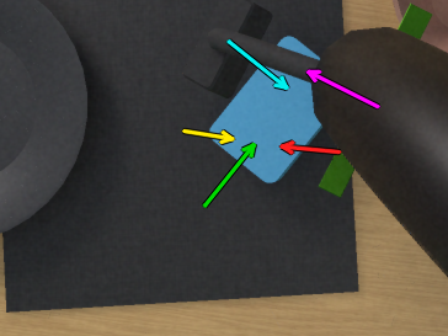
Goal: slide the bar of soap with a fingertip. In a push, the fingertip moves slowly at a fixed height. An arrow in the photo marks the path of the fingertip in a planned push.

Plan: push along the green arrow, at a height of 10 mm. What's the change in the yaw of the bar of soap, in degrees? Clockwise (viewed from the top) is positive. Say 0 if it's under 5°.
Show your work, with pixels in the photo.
The push goes from (205, 205) to (253, 145).
In the photo, it goes mostly up.
The center of mass is at (281, 110).
The push's line passes through the center of mass.
Pushing up, through the center of mass, slides it with almost no turn.
Answer: 0
